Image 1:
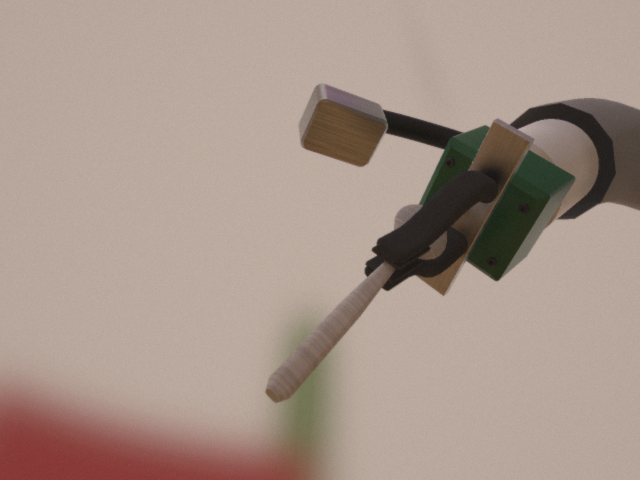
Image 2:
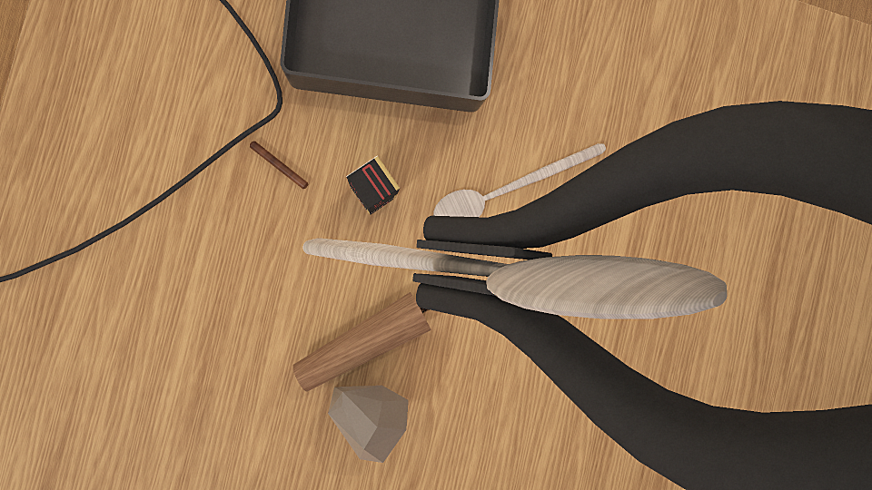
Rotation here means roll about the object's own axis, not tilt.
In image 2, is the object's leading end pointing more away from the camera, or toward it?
away
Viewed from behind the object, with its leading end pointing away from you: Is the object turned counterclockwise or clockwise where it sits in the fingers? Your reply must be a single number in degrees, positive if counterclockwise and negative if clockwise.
18
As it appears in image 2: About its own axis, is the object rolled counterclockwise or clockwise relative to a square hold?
counterclockwise
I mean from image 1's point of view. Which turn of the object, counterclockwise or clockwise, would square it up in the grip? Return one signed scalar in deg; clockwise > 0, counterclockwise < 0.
-18
